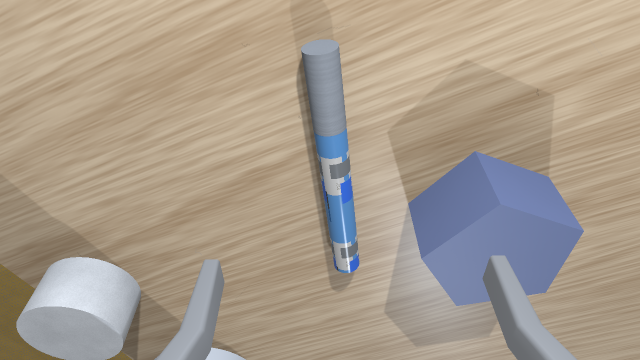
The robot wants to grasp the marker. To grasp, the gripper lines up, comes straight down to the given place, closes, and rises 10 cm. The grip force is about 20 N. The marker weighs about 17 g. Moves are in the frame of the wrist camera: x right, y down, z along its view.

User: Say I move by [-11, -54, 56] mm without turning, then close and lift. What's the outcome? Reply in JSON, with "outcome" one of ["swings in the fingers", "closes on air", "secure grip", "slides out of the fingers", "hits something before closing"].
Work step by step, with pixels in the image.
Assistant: Open fingertips: [225, 123] and [413, 120]
Their height above the table: 21 mm
Way in: clear.
Between the pads: nothing. They close 5 mm short of it.
Answer: {"outcome": "closes on air"}

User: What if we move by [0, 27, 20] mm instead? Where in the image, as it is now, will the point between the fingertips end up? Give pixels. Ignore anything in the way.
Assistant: [349, 333]

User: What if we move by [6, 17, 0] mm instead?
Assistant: [374, 324]

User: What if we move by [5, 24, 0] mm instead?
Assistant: [368, 346]

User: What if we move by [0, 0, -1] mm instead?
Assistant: [354, 270]
